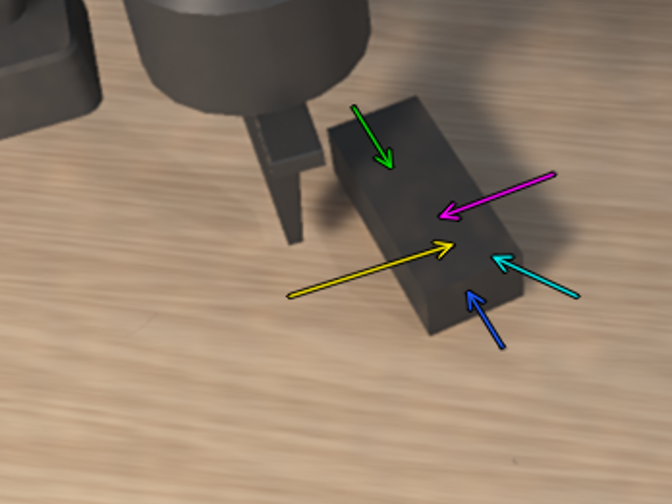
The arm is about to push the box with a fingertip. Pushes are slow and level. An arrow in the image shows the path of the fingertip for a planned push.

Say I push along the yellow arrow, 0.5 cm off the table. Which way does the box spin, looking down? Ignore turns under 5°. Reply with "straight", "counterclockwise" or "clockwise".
counterclockwise
